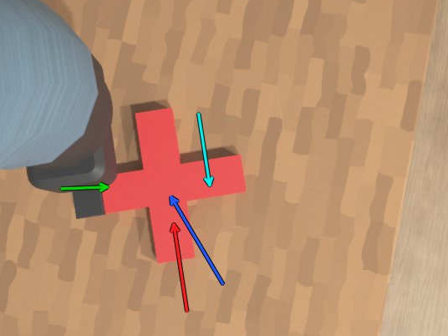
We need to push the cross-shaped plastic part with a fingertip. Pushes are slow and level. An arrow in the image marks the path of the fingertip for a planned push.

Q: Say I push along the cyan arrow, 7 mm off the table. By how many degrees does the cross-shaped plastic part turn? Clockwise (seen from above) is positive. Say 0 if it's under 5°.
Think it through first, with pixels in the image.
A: The push goes from (198, 114) to (209, 184).
In the image, it goes mostly down.
The center of mass is at (165, 185).
The push's line passes right of the center of mass.
Pushing down, right of the center of mass, turns it clockwise.
Answer: 23
